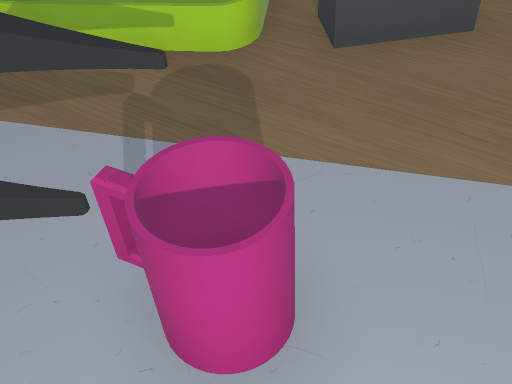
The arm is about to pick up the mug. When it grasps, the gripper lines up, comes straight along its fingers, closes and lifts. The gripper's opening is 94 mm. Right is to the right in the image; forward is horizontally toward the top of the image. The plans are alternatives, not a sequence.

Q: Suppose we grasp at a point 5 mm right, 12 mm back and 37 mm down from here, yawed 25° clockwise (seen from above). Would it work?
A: Yes

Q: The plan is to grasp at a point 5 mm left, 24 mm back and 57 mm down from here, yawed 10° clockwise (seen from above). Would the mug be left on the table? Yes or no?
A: No

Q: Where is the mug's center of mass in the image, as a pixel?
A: (209, 261)
